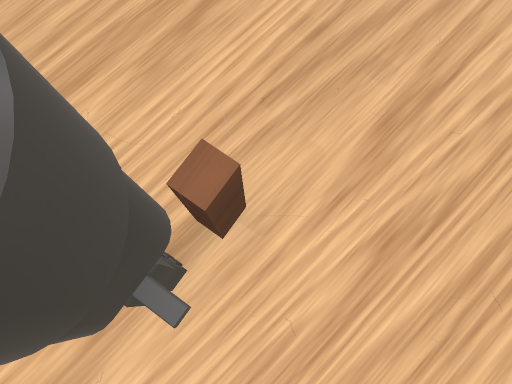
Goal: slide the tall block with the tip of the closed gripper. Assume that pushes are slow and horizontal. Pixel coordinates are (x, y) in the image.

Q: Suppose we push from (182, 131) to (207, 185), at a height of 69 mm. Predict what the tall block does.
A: It starts to tip over.

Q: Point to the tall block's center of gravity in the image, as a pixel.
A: (214, 197)
